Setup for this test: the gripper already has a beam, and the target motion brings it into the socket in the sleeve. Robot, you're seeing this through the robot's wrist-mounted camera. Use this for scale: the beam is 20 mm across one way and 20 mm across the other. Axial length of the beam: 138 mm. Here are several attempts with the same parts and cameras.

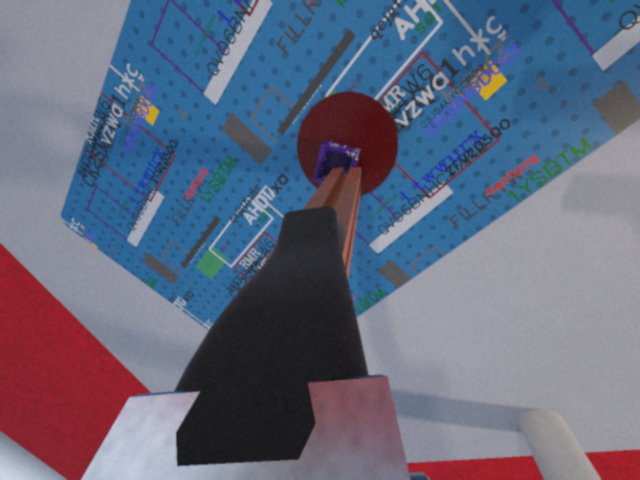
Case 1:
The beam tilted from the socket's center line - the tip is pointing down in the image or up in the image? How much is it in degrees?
0 degrees
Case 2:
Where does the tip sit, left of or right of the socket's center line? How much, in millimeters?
right, 9 mm
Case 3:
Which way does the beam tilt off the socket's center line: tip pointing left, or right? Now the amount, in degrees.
0 degrees
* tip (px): (347, 181)
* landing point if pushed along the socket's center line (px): (347, 180)

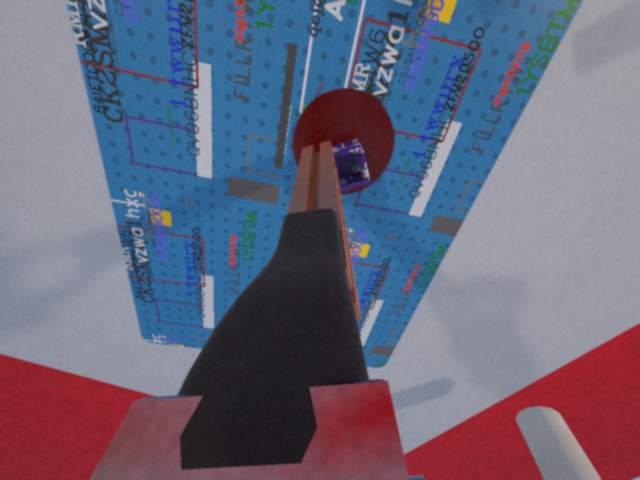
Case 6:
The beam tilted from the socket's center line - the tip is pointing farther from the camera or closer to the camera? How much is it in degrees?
closer, 2 degrees
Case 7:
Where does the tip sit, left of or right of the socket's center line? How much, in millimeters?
left, 18 mm
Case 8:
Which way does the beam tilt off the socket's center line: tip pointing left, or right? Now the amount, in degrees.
right, 2 degrees
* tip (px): (320, 158)
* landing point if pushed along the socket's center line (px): (319, 158)

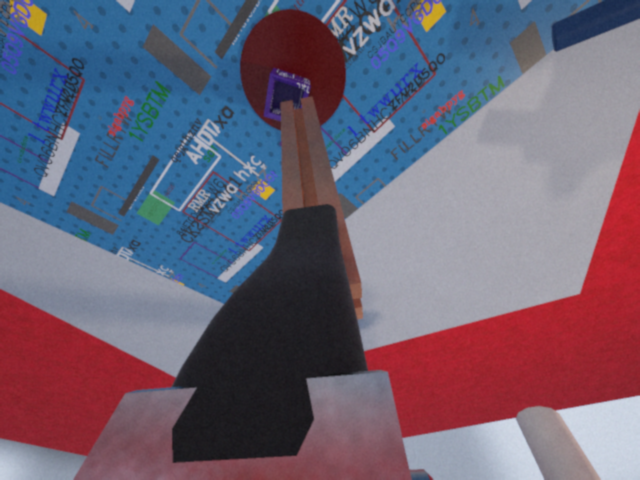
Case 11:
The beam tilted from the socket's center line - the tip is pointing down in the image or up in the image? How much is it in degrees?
up, 7 degrees
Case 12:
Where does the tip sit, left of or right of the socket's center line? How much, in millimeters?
right, 10 mm
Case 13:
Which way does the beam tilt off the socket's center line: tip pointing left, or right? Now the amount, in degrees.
left, 3 degrees
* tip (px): (299, 115)
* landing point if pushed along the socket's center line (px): (300, 105)

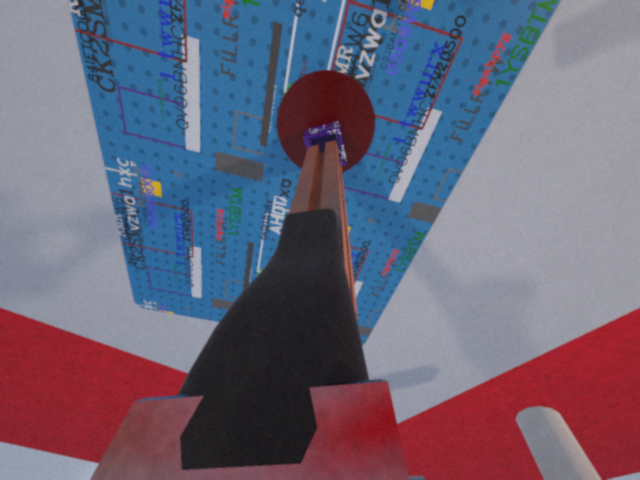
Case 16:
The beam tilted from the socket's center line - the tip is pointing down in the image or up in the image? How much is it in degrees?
0 degrees
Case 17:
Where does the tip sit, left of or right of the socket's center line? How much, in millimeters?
0 mm
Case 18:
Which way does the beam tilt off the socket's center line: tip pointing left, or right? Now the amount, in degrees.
0 degrees
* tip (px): (325, 157)
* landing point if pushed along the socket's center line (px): (325, 151)

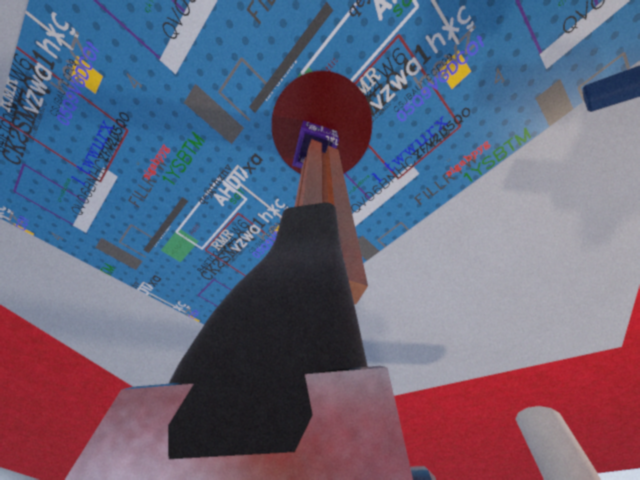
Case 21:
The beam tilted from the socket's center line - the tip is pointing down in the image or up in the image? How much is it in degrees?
0 degrees
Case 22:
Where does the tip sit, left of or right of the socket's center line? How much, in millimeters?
right, 4 mm
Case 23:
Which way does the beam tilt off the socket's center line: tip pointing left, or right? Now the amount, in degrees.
0 degrees
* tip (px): (319, 158)
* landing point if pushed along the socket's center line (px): (320, 154)

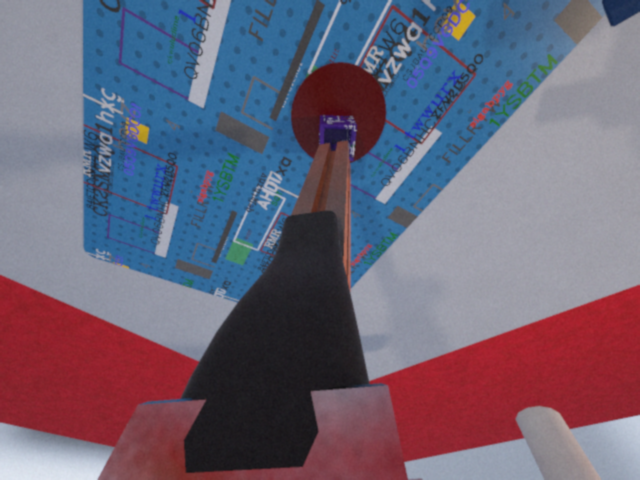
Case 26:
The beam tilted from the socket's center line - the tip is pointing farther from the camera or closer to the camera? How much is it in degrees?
farther, 5 degrees
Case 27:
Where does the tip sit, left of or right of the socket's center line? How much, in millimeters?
left, 3 mm
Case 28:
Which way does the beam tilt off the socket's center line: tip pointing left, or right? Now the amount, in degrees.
right, 5 degrees
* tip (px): (335, 157)
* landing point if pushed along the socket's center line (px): (333, 143)

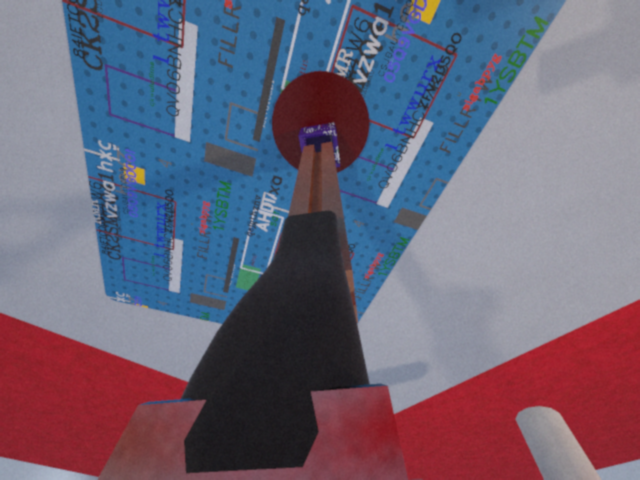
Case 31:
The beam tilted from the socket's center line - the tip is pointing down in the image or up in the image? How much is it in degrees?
0 degrees
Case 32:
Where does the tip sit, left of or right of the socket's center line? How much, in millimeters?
0 mm
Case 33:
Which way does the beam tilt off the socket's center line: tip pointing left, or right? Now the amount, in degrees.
0 degrees
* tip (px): (320, 158)
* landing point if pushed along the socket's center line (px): (320, 151)

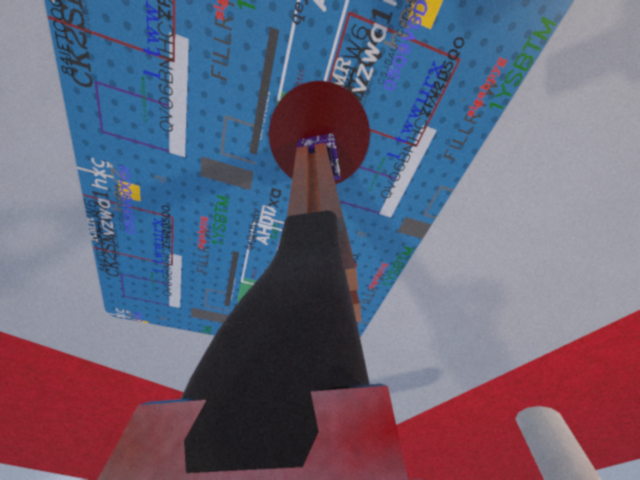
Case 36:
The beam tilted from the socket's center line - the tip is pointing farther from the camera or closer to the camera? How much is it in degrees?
0 degrees
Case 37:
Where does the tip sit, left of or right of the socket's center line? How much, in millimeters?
left, 5 mm
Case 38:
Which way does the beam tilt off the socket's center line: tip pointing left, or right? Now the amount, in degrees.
left, 2 degrees
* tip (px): (313, 159)
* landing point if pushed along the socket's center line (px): (313, 157)
